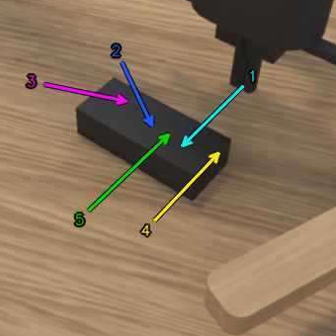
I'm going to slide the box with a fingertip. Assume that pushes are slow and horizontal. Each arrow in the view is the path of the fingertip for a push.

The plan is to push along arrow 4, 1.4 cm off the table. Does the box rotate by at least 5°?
Yes
